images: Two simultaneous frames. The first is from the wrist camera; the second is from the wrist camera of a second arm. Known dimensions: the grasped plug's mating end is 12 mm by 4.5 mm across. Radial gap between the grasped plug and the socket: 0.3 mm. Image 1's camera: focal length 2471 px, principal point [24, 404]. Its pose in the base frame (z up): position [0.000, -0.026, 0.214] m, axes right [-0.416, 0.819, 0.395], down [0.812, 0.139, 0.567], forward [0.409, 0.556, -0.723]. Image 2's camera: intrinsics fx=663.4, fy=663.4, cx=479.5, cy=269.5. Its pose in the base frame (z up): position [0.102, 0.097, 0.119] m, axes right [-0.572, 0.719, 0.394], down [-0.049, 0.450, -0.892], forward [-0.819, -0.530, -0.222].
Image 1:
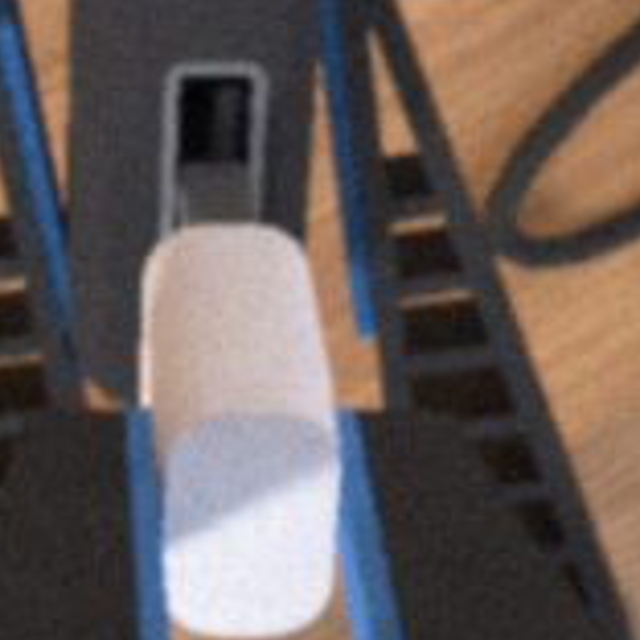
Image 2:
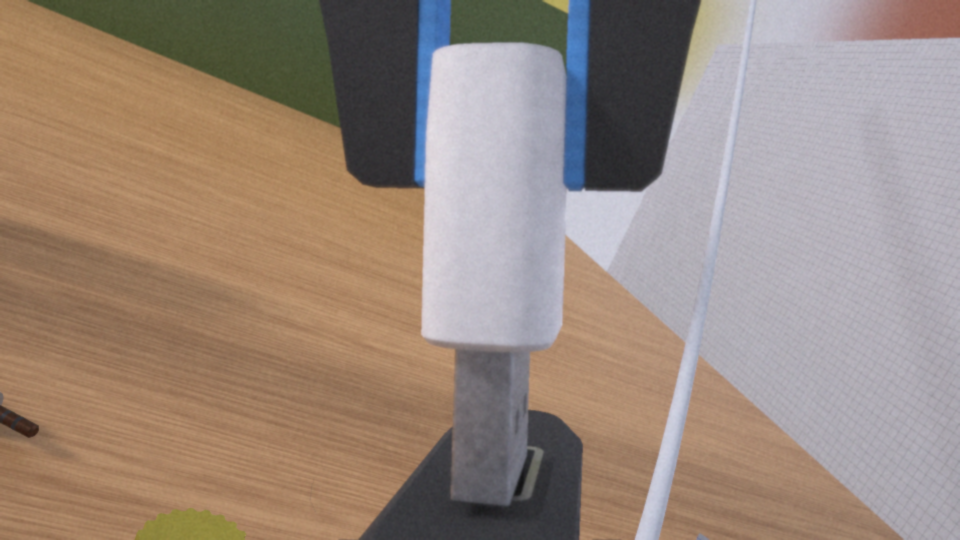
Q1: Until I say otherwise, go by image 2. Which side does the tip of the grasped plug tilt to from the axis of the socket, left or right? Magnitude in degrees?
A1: 0 degrees

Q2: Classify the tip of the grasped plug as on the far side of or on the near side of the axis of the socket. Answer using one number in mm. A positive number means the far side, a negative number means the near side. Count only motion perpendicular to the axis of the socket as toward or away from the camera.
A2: -5.5

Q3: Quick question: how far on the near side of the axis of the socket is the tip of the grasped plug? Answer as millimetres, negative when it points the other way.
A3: 5.5

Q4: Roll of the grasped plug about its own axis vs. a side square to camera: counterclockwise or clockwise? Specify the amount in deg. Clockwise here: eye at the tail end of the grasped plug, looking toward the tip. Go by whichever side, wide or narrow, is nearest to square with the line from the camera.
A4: Clockwise, 9 degrees

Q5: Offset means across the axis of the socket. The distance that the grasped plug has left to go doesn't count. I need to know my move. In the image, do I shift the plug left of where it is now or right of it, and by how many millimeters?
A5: Right of it, 0.8 mm

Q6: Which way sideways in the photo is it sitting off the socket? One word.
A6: left
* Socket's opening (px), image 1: [212, 160]
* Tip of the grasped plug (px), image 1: [210, 242]
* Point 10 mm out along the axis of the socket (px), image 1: [222, 230]
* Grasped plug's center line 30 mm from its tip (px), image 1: [244, 490]
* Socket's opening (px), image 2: [501, 469]
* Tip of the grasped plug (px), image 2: [492, 477]
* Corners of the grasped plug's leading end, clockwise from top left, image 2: [479, 452], [527, 456], [508, 509], [449, 502]
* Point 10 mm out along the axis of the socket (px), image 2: [504, 361]
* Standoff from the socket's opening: 1.2 mm
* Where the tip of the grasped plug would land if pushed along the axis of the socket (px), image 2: [491, 491]
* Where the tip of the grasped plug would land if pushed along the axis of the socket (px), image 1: [209, 234]
